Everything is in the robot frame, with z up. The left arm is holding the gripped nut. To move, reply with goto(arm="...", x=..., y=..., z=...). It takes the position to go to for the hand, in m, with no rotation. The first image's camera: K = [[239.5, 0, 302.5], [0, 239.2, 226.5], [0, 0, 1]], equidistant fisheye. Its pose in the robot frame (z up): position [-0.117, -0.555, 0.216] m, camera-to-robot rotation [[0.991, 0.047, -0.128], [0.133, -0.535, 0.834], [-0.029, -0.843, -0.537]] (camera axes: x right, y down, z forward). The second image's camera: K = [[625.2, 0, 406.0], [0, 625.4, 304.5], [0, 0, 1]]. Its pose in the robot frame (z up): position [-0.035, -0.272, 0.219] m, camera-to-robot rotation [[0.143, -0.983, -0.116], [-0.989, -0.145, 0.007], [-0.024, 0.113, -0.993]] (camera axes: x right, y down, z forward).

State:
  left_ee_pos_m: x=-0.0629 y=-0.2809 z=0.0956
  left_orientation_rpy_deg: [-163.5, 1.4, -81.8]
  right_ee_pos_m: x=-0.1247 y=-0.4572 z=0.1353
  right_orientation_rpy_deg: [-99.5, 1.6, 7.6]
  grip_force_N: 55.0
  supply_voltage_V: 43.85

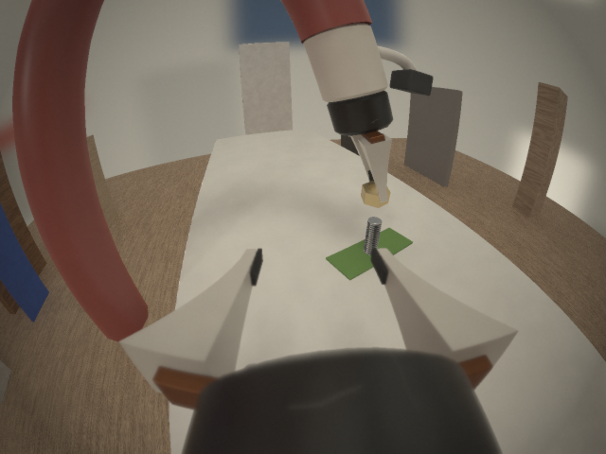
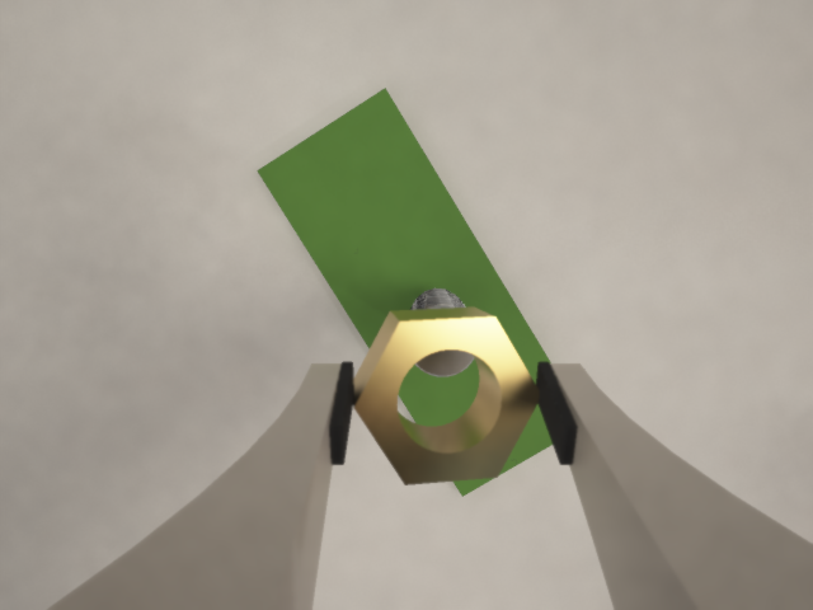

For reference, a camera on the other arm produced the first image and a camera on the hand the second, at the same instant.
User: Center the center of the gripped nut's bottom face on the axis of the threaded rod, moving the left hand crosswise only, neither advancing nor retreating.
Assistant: goto(arm="left", x=-0.0589, y=-0.2832, z=0.0956)
